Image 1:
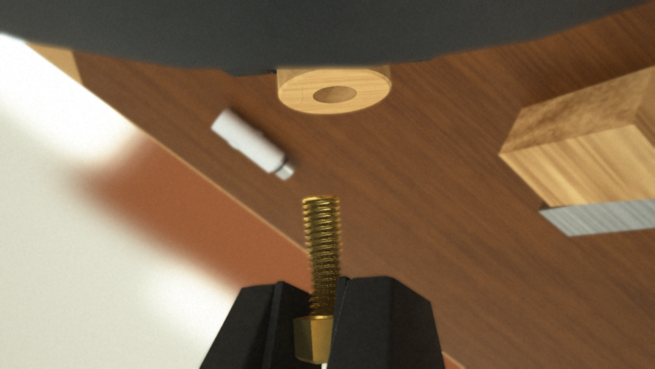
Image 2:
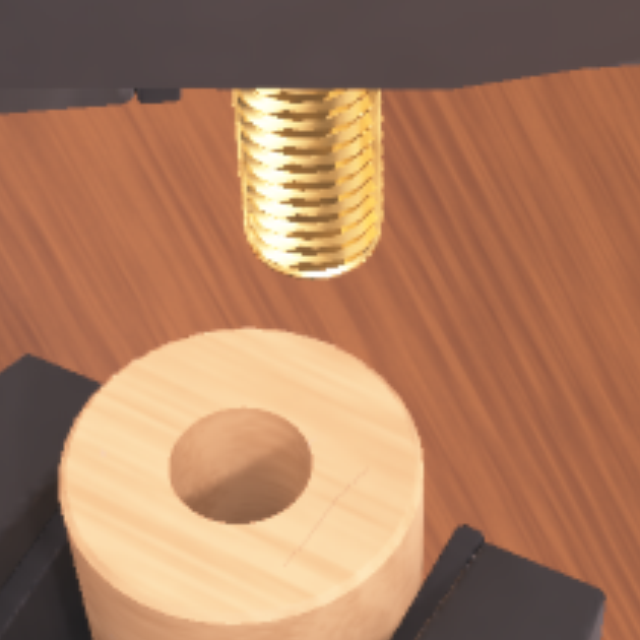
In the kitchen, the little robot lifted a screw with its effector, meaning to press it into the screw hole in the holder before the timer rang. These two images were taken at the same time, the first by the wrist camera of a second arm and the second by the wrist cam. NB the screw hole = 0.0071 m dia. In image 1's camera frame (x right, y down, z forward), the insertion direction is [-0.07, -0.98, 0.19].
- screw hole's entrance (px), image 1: (334, 95)
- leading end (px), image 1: (320, 198)
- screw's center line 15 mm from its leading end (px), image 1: (327, 296)
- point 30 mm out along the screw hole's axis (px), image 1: (350, 287)
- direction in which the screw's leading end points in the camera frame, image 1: [-0.07, -0.98, 0.19]
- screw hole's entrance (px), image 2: (240, 464)
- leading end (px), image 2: (314, 230)
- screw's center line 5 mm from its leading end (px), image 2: (309, 147)
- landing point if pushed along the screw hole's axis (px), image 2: (326, 454)
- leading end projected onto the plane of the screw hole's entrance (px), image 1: (313, 102)

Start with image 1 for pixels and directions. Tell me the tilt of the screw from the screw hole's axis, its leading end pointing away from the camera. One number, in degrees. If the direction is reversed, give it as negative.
0.0

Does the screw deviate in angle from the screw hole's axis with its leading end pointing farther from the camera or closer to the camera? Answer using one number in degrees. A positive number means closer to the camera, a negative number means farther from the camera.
0.0

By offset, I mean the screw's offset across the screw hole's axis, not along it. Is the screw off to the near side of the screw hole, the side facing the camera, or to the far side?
far

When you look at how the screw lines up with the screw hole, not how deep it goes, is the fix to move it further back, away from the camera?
No

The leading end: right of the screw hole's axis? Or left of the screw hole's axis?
left

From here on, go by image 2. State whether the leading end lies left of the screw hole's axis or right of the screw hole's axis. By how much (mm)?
4 mm right
